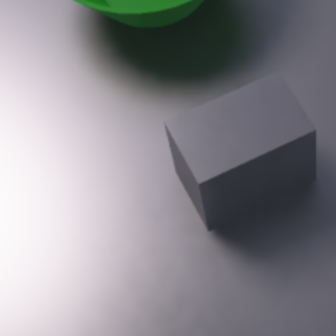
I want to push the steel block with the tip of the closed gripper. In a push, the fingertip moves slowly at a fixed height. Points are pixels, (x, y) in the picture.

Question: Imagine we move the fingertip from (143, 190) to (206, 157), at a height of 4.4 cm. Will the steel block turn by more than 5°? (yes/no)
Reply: no
